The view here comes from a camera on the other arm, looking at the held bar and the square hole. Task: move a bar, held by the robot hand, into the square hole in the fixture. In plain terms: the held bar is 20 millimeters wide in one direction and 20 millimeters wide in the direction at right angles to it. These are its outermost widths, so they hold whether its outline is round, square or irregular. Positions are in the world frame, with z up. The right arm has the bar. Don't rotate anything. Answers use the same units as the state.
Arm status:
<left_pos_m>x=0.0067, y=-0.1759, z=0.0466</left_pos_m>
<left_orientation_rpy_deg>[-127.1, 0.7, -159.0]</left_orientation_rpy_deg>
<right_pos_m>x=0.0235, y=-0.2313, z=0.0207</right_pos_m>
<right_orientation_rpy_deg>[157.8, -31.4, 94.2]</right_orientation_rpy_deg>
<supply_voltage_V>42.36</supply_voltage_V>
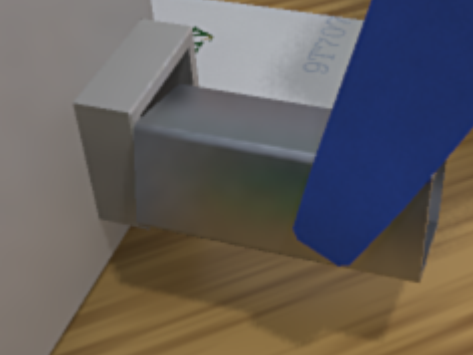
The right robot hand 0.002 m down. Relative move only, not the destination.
x=0.0000, y=0.0000, z=-0.0020
